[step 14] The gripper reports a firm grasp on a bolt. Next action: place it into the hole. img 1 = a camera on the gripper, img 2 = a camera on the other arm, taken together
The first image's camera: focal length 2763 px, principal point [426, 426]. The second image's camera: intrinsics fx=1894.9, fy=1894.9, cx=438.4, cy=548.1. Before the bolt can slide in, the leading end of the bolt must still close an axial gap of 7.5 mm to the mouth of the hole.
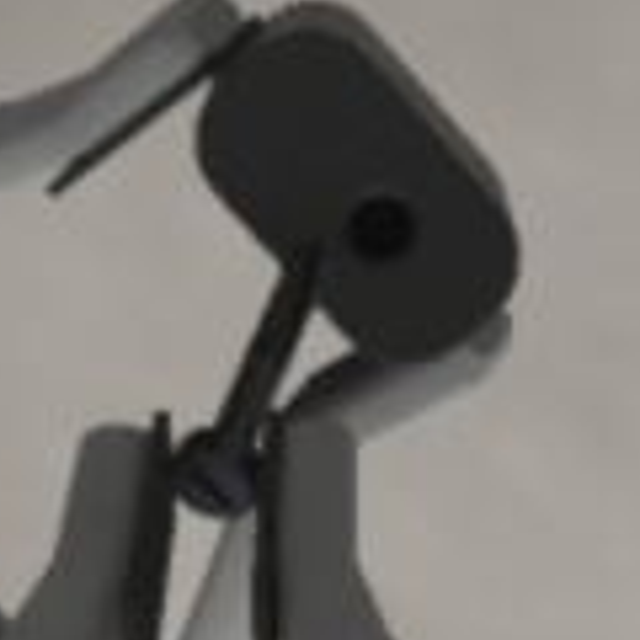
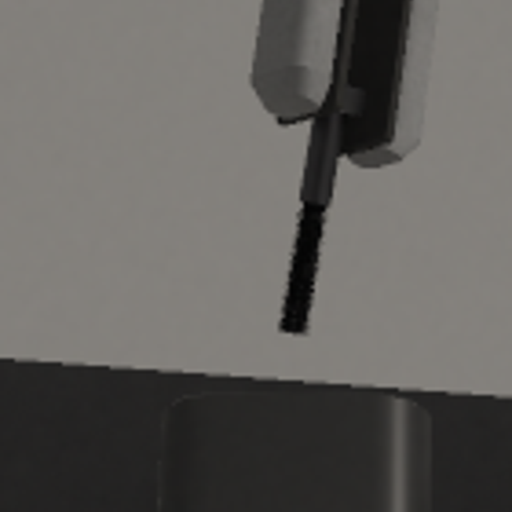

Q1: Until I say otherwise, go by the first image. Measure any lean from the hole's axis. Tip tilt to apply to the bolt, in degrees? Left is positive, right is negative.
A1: +15°
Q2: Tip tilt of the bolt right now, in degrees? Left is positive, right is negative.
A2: -15°
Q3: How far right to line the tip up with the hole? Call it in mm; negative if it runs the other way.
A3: 4
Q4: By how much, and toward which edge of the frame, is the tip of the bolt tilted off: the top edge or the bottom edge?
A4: 28° toward the top edge
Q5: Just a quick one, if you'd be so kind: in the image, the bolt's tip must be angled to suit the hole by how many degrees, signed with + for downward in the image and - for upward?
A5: +28°
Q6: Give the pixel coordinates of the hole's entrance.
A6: [381, 229]
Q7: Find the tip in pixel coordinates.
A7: [313, 253]
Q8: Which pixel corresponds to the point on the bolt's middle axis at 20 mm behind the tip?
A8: [222, 462]
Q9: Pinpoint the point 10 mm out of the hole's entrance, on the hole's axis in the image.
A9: [382, 258]
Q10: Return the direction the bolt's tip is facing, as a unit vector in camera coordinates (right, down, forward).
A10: [0.25, -0.67, 0.70]
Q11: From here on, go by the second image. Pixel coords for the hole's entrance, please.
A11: [323, 422]
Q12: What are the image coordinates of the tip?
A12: [292, 332]
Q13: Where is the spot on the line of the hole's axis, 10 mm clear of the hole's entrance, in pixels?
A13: [325, 323]
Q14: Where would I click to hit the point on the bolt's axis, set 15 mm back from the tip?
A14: [320, 167]
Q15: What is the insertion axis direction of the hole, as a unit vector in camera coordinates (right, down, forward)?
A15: [0.00, 0.94, -0.33]
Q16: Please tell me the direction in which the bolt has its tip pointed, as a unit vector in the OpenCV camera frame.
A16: [-0.18, 0.96, 0.19]
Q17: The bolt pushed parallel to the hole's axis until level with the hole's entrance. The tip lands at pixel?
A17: [290, 407]
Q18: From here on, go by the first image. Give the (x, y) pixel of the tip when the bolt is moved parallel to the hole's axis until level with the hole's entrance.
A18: [315, 232]
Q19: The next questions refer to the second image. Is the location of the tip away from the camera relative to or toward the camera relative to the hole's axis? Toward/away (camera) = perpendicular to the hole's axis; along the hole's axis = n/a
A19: Toward
